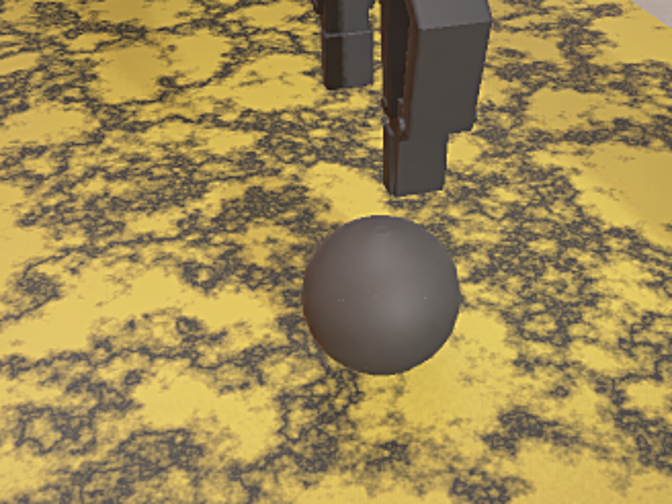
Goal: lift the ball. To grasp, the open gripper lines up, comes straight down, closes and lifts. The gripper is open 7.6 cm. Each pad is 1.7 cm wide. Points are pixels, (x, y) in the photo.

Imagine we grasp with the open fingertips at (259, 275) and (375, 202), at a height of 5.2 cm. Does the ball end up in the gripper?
No.
